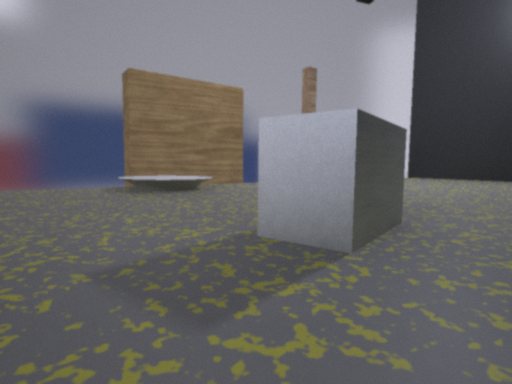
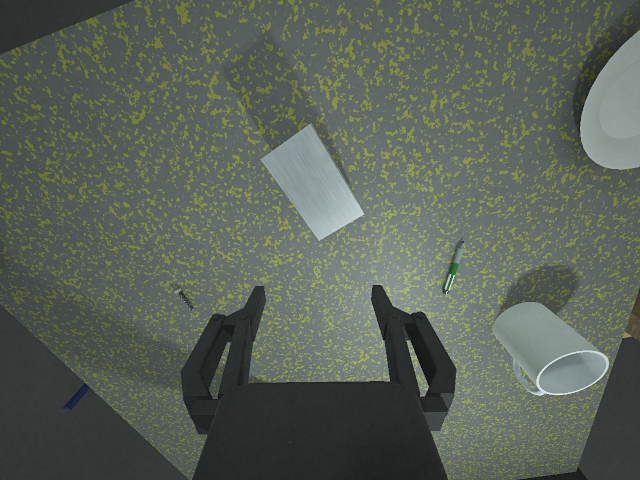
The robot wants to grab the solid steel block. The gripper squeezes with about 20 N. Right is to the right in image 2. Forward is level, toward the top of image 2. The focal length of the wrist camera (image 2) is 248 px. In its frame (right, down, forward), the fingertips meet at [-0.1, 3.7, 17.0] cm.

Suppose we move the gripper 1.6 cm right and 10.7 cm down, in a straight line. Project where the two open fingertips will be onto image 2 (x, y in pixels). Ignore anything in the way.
[298, 231] and [366, 230]

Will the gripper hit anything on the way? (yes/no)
no
